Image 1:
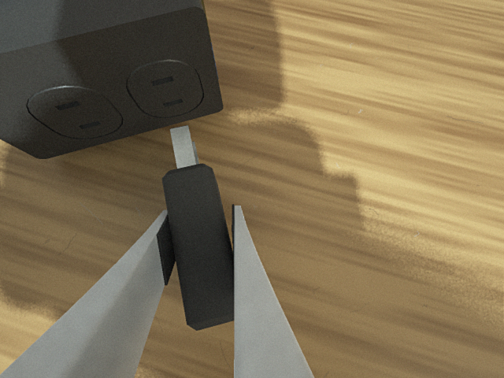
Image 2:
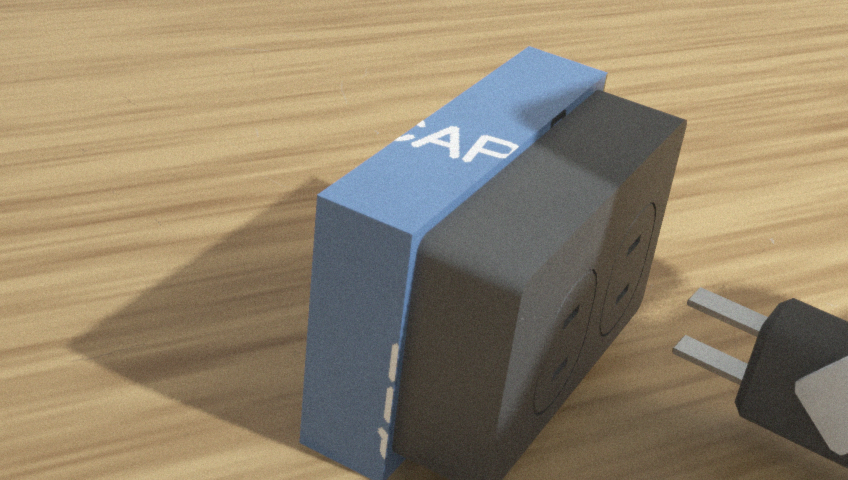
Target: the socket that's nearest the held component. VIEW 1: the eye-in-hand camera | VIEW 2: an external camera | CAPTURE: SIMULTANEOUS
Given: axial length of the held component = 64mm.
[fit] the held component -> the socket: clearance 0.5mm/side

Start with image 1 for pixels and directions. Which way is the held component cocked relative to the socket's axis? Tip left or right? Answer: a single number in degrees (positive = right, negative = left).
3
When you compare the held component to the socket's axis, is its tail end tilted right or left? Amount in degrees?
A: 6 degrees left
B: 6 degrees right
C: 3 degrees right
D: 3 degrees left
D
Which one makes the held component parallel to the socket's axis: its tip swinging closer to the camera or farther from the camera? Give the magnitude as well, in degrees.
1 degree farther
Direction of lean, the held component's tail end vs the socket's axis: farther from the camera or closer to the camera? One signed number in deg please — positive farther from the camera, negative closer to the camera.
1
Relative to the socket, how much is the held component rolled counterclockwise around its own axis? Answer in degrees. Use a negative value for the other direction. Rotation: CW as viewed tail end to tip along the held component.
-2
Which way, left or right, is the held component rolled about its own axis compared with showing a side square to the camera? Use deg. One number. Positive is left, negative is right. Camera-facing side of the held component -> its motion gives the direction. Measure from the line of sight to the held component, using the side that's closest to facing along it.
7
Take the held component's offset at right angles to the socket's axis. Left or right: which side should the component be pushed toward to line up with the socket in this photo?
left
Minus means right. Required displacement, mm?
1 mm
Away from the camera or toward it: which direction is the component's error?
Away from the camera.
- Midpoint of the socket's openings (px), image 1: x=168, y=92
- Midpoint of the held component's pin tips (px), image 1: x=183, y=135
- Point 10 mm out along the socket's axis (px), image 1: x=174, y=116
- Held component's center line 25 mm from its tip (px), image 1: x=196, y=199
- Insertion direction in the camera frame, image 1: [-0.29, -0.92, 0.28]
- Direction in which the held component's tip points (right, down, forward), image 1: [-0.24, -0.93, 0.26]
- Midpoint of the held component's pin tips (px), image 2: x=684, y=319
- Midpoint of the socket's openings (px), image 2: x=627, y=270
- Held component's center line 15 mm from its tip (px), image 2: x=750, y=349
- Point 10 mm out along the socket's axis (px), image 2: x=671, y=287
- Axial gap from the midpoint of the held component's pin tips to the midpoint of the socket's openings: 14 mm
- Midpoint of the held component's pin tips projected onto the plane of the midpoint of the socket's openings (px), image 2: x=622, y=294
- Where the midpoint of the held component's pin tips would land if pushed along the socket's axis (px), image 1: x=174, y=103
